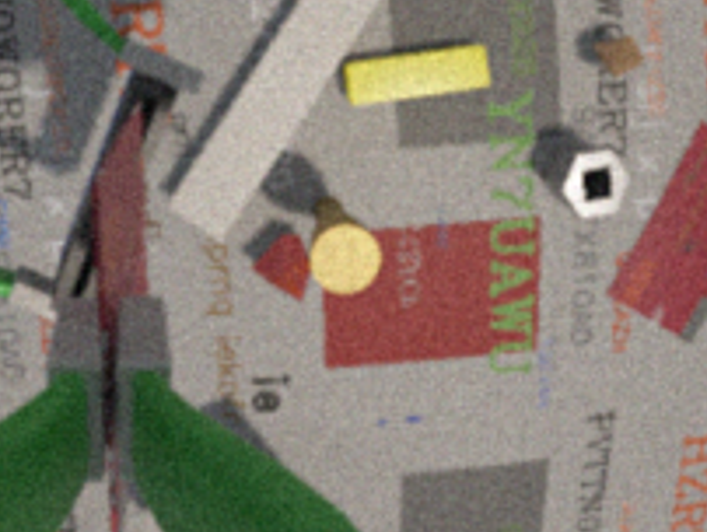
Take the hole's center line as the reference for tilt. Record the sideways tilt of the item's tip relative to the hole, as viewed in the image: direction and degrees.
Right, 5°
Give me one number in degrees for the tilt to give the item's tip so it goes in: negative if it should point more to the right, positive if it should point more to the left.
+5°
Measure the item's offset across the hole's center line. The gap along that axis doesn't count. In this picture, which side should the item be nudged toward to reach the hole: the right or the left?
It should be nudged toward the left.
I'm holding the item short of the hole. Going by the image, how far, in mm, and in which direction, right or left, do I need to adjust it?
6.8 mm, left
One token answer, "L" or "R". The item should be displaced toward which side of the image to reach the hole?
L
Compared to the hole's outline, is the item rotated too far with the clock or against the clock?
against
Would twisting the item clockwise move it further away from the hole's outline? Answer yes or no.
No
